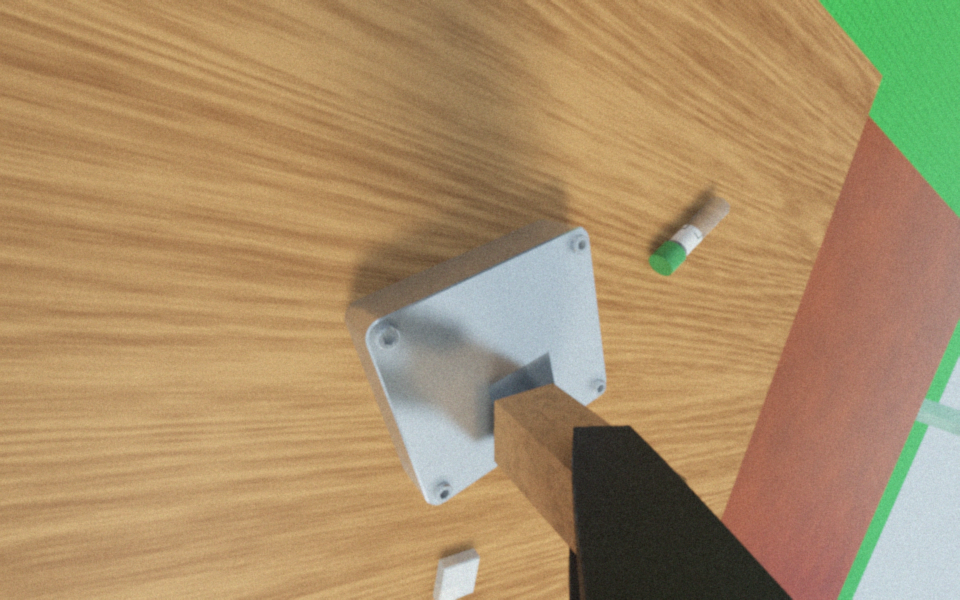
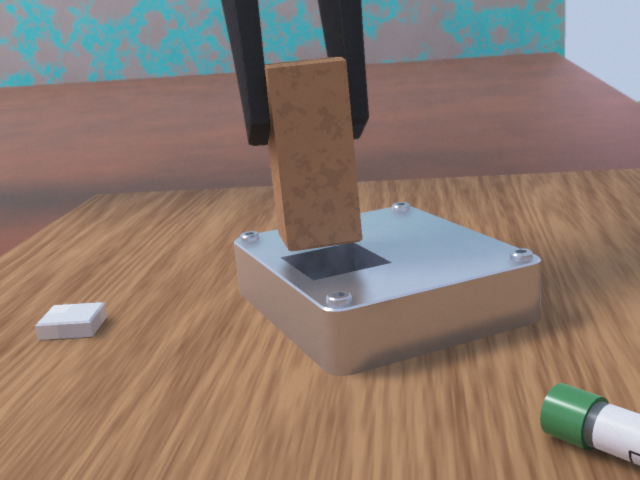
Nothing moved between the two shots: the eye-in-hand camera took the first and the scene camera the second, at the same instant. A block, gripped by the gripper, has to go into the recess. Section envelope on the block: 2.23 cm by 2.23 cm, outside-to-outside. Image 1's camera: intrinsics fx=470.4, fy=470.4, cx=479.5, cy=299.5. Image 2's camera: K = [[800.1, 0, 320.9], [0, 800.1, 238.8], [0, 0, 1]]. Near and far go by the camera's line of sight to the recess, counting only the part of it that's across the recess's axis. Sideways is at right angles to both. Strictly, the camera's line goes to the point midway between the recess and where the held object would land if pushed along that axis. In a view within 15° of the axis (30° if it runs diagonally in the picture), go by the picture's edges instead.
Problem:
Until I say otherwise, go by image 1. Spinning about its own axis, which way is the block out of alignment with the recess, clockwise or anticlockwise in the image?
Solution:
It's out clockwise.
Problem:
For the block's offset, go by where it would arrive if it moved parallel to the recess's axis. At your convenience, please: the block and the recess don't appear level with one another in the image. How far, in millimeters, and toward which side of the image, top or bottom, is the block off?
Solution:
Toward the bottom, 6.3 mm
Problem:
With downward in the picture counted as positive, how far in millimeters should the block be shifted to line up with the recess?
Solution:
-6.3 mm
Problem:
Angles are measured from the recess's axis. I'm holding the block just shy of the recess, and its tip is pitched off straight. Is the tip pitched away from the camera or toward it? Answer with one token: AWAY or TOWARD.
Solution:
AWAY
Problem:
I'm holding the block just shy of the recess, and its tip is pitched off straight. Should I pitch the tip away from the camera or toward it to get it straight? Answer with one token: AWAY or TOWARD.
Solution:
TOWARD
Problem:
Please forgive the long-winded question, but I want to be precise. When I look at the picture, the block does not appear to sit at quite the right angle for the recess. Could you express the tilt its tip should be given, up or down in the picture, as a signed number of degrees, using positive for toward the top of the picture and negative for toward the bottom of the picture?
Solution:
-3°
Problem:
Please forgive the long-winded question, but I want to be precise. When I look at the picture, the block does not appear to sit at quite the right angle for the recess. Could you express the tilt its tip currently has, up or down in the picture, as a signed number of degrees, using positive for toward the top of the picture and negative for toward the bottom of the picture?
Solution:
+3°
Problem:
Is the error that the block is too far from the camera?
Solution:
No
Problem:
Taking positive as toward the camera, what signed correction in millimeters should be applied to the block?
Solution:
-1.6 mm
